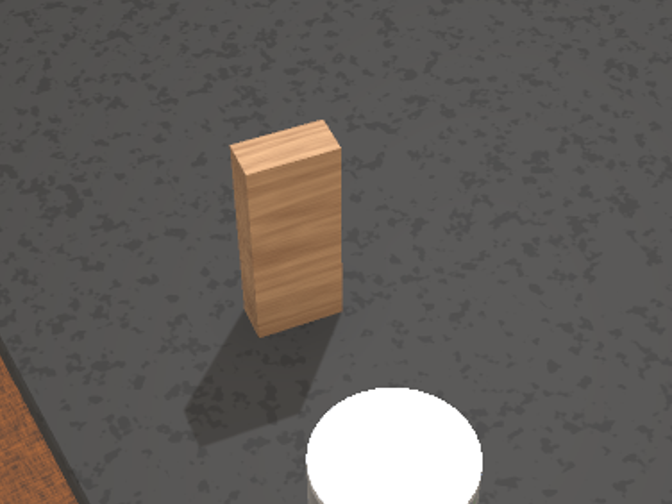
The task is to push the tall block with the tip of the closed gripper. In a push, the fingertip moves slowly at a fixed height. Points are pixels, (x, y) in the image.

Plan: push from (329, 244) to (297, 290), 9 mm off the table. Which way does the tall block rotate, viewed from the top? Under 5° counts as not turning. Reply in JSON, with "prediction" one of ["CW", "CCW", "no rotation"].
{"prediction": "CW"}
